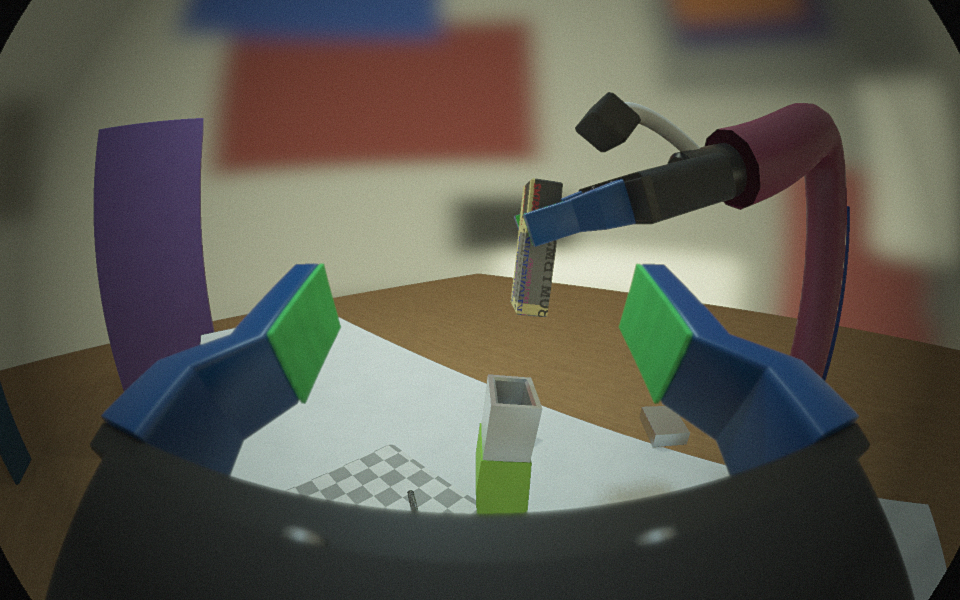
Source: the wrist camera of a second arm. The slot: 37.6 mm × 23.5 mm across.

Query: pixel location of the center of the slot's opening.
[513, 390]
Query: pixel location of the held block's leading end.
[527, 310]
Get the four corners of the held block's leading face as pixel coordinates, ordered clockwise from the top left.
[511, 303], [535, 305], [545, 317], [517, 314]
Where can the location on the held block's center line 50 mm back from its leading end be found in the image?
[536, 233]
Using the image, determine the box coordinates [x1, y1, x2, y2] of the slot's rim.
[495, 377, 533, 404]
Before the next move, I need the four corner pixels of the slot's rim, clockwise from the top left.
[495, 377], [525, 380], [533, 404], [498, 401]
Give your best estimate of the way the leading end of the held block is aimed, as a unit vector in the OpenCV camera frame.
[-0.10, 0.97, 0.20]
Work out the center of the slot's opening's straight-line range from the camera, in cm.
24.5 cm
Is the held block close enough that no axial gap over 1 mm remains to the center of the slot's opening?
no
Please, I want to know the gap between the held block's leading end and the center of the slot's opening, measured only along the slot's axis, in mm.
61.3 mm
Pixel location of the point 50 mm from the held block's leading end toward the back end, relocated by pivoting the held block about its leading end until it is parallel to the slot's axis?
[537, 233]
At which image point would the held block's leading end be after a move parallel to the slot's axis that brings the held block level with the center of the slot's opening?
[514, 393]
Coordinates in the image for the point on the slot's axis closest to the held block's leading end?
[526, 308]
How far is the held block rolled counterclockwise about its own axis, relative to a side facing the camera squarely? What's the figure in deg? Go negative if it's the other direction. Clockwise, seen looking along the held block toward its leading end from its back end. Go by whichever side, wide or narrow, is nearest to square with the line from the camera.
10.7
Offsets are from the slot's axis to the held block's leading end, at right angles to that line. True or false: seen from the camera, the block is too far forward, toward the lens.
True
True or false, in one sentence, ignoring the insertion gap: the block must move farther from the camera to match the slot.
True, it must move farther from the camera.
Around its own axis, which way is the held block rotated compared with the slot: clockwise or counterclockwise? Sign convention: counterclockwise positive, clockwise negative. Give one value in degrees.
0.0
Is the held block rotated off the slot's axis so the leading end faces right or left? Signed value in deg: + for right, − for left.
0.8
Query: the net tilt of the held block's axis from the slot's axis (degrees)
0.9°
